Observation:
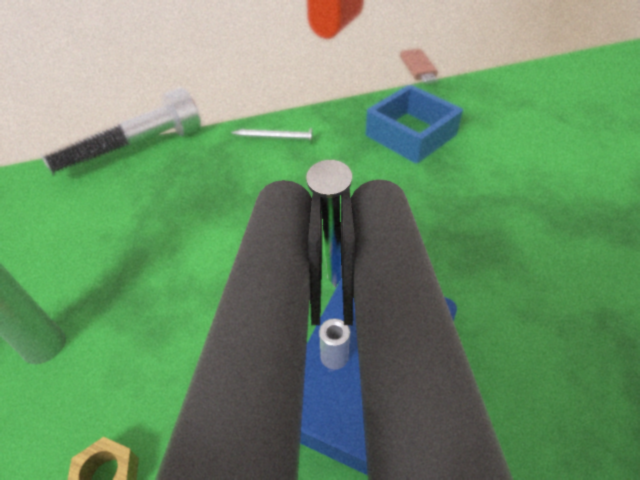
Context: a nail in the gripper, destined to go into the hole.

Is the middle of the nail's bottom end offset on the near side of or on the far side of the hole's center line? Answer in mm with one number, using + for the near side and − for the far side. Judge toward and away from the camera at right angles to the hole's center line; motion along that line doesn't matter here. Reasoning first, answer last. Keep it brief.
Leading end at (335, 286), hole at (334, 331)
Gap along the axis ≈ 20.6 mm
Pushed straight in, it lands at (334, 328)
Its miss has a component of 3.0 px to the far side
Scale that way ≈ 3.03 px/mm
Offset = 3.0 / 3.03 = 1.0 mm
Final answer: -1.0
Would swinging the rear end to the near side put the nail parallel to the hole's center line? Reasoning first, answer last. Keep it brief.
If it were straight, the nail would be seen about 36° from end-on
It's seen about 28° from end-on
Its rear end leans 36 - 28 = 8° to the near side, so its leading end points to the far side
Final answer: No
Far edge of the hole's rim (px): (334, 323)
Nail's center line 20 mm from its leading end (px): (332, 243)
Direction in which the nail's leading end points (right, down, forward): [0.05, 0.56, 0.83]
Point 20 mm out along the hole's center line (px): (334, 290)
